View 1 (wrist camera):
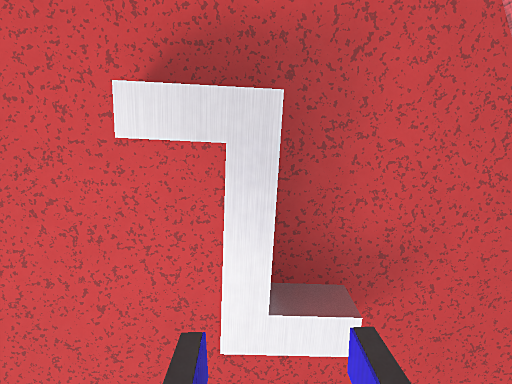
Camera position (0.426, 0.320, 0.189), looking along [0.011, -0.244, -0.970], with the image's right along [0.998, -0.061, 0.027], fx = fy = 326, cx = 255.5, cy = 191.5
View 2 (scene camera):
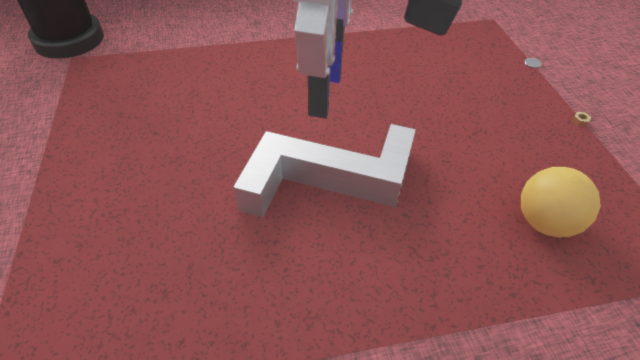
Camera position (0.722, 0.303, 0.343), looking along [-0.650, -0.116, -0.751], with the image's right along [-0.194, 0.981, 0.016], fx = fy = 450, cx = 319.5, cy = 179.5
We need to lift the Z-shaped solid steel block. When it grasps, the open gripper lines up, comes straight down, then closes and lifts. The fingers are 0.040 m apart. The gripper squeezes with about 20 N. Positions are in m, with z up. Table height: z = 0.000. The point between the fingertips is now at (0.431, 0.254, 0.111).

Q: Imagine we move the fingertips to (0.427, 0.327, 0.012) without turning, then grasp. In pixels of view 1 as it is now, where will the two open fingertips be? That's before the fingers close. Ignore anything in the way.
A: (208, 99) and (285, 97)

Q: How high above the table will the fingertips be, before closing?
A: 0.012 m

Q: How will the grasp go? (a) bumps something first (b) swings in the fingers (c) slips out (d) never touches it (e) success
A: a

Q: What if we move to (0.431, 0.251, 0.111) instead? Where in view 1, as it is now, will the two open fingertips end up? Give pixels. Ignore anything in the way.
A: (208, 362) and (348, 358)

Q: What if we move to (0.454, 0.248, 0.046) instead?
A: (273, 261) and (355, 259)

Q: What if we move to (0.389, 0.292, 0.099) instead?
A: (54, 221) and (194, 218)

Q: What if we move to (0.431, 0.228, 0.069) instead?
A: (224, 333) and (318, 330)

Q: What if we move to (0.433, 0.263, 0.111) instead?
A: (213, 326) and (357, 321)
